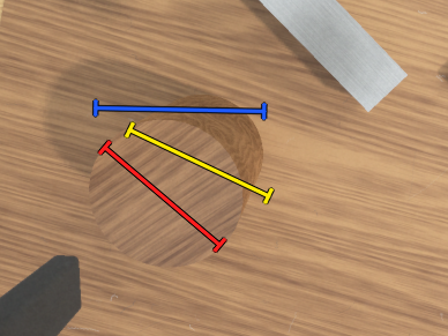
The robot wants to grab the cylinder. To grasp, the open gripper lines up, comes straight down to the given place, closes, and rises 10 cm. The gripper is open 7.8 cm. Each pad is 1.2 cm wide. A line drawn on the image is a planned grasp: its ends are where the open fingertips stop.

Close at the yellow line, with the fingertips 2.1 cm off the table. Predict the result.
It's held firmly, and lifts cleanly.
